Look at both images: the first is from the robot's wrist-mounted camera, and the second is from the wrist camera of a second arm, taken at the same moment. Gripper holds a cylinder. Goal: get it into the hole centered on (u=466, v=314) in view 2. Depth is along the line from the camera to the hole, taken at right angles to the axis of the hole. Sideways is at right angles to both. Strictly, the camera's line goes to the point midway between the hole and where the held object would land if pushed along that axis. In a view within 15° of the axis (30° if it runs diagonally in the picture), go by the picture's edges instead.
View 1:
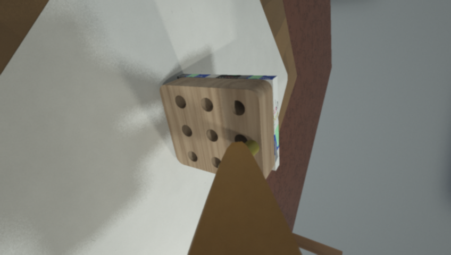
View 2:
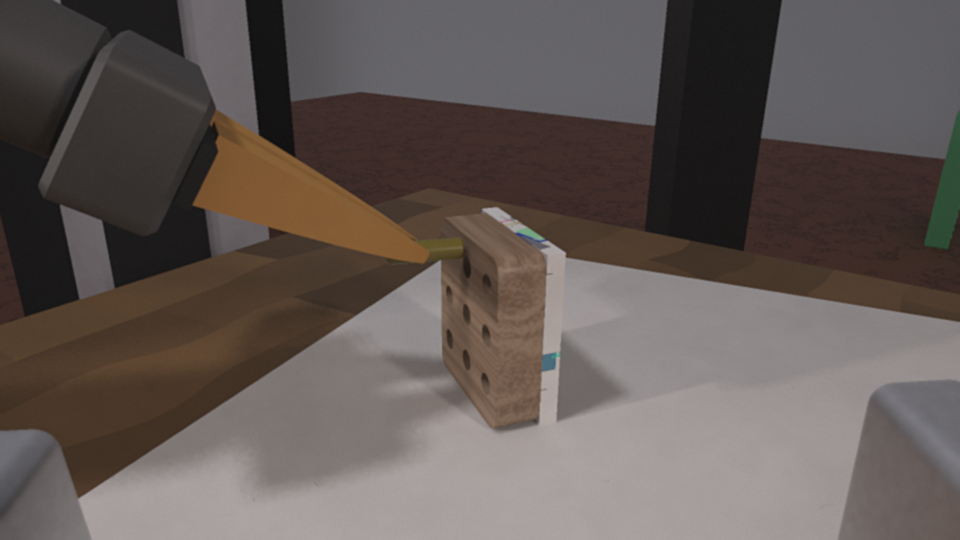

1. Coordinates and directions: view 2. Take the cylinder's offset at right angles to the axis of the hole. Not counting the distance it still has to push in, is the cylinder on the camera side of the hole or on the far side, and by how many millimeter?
On the camera side, 14.5 mm.
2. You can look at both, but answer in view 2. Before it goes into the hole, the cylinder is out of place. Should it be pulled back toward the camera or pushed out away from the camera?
Pushed out
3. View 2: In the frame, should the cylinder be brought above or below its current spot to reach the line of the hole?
Below
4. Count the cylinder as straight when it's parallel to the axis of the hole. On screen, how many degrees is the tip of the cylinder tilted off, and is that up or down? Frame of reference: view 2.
3°, down
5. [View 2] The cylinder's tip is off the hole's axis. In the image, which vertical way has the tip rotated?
Down
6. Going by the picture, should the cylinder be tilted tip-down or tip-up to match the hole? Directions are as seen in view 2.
tip-up
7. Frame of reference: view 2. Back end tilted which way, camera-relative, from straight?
Away from the camera.
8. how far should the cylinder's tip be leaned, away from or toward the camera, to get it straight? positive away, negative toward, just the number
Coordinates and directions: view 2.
+7°
